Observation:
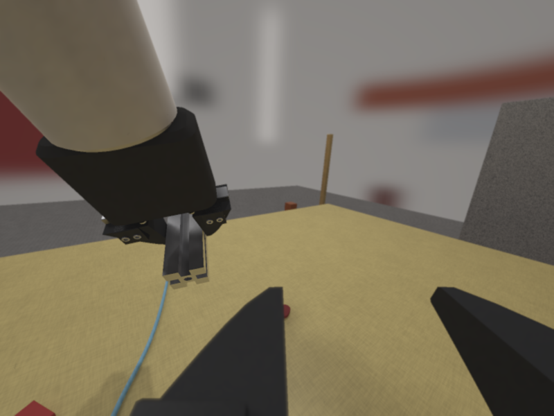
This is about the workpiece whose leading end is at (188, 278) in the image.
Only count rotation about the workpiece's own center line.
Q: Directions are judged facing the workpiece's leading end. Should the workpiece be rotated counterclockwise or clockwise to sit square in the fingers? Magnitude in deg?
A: 5° counterclockwise
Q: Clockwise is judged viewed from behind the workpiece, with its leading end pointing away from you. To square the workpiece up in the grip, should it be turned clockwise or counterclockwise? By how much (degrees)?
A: 5° clockwise
